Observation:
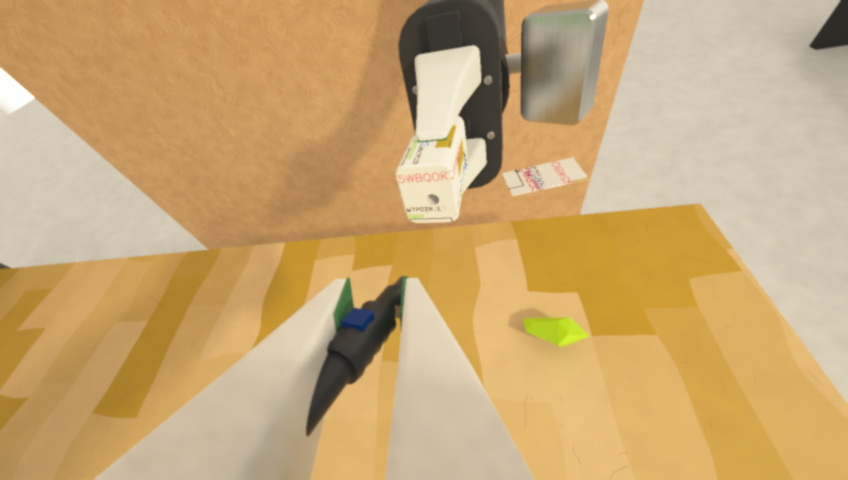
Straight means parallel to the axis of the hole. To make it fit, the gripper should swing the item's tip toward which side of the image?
Left
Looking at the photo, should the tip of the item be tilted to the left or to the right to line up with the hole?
To the left.
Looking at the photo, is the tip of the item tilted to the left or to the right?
To the right.
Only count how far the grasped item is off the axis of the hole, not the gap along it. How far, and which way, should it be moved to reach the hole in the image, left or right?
0.9 mm right
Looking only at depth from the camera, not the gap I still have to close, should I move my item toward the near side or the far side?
Toward the far side.
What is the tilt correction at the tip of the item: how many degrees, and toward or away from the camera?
13° toward the camera
